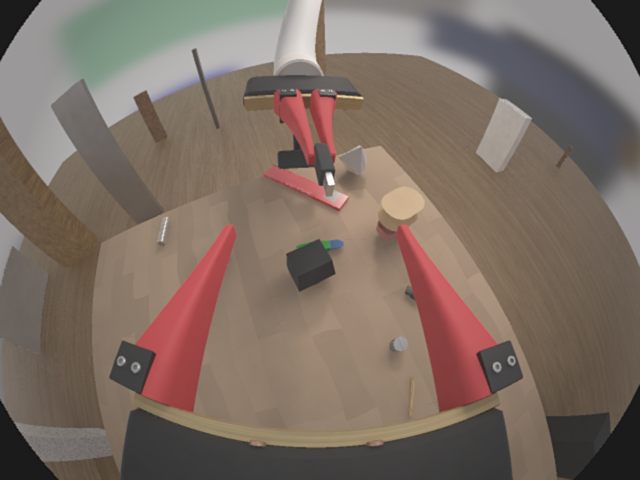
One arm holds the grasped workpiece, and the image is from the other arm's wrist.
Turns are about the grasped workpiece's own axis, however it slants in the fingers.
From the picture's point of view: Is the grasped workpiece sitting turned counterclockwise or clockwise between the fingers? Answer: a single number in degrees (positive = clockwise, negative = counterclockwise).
0
